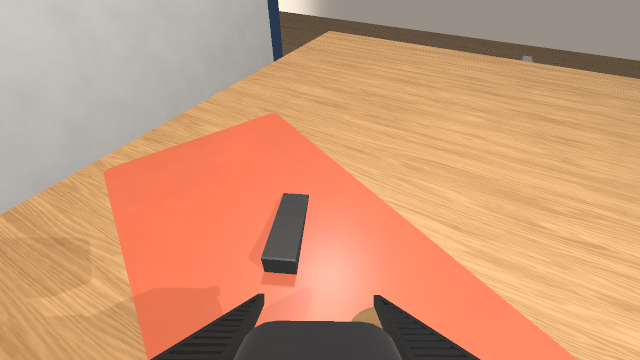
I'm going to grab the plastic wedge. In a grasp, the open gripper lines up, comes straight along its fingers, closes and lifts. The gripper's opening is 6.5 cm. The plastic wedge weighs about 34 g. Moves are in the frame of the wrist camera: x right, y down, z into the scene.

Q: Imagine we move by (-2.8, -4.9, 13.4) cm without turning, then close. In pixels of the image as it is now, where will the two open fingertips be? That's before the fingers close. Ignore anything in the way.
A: (264, 199) and (323, 200)

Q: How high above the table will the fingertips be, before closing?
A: 0.9 cm

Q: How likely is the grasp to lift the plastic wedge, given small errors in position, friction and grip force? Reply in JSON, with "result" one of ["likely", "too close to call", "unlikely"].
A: {"result": "unlikely"}
